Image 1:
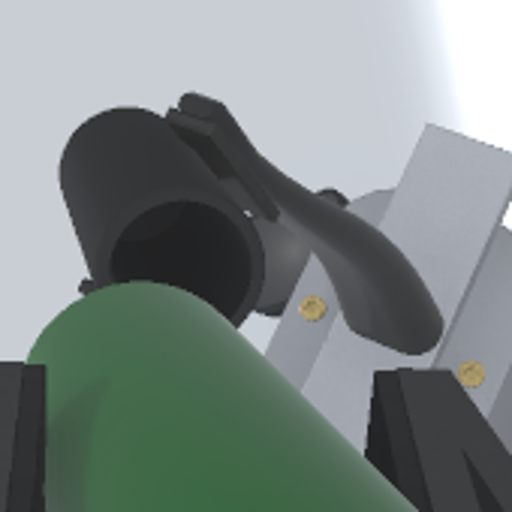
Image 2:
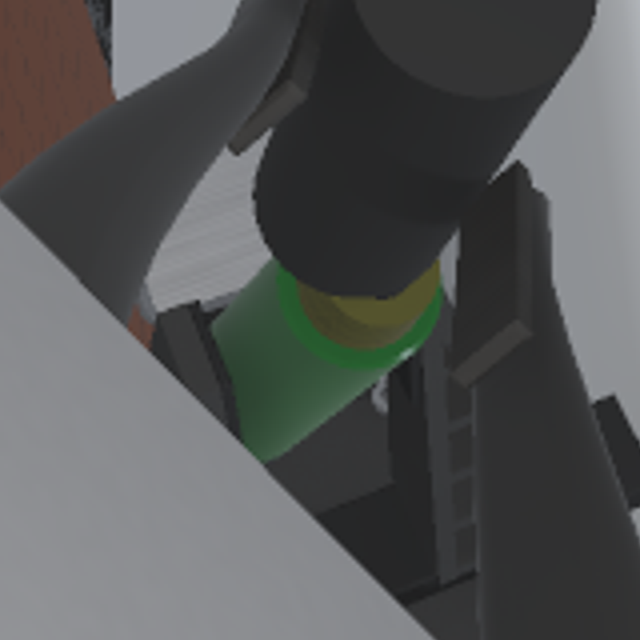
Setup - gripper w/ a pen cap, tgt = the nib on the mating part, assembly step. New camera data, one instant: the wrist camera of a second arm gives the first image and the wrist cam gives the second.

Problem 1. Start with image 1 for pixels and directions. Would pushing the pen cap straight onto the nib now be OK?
Not yet. Swing the pen cap's back end 2° left and 5° down in the image, pivoting on its leading end. Move the pen cap 12 mm left and 1 mm down in the image. Then slide it straight on.
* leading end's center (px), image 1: (180, 271)
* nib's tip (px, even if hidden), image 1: (110, 355)
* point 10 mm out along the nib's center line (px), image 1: (93, 328)
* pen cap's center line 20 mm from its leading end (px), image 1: (154, 224)
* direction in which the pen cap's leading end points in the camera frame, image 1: [0.14, 0.22, -0.97]
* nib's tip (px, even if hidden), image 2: (394, 253)
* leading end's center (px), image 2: (353, 200)
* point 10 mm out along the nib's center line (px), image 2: (420, 228)
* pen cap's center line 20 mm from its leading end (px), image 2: (397, 121)
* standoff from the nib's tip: 29 mm
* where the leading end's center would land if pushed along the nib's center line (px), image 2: (282, 277)
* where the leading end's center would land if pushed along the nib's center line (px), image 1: (245, 335)

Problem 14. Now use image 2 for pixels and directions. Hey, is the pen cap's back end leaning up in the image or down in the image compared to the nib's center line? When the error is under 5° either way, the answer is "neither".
neither

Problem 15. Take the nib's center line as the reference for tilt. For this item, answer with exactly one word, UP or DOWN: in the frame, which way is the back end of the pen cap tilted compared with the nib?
UP

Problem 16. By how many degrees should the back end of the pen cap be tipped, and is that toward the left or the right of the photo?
4°, toward the right.

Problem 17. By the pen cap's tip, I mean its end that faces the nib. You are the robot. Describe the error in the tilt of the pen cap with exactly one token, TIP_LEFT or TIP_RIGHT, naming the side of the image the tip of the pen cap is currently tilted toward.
TIP_RIGHT
